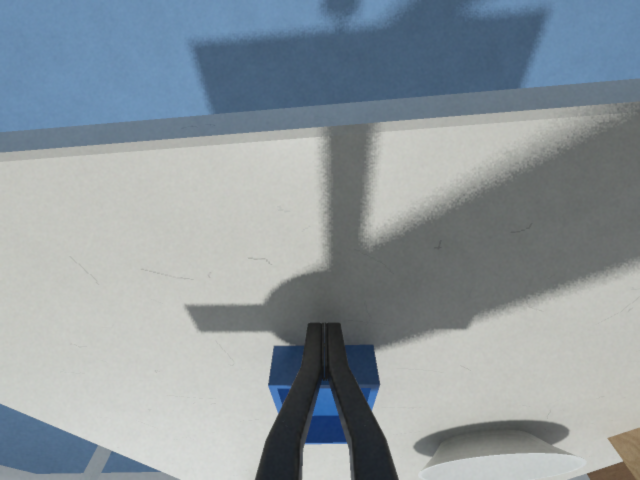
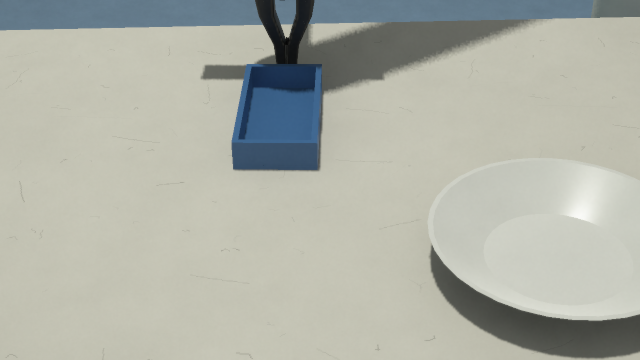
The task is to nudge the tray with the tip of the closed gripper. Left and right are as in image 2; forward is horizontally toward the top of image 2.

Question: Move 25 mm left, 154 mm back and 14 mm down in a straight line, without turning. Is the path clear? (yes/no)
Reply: no
